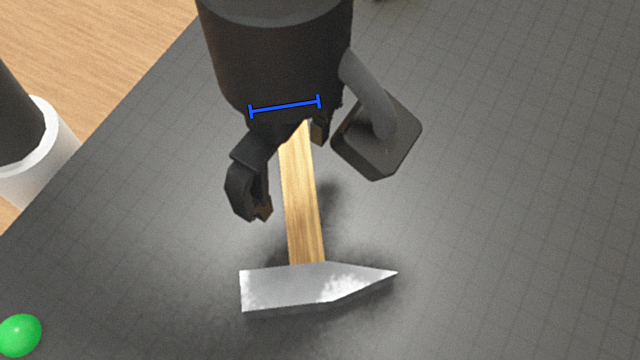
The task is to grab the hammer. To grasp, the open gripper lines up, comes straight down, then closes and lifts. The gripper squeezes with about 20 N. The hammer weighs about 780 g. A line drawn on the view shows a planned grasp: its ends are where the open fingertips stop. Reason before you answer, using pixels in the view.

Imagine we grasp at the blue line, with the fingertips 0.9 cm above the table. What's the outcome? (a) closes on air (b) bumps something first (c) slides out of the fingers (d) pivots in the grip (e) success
Open fingertips: (250, 111) and (318, 101)
Way in: clear.
The fingers overlap it by 1.5 cm from their tips.
Width at the pads: 2.8 cm
Once gripped, the pads press on it head-on.
Weight: about 780 g
Center of mass: (304, 277), 17.1 cm horizontally from the middle of where it's gripped
That's more twist than the pads can resist.
Answer: d
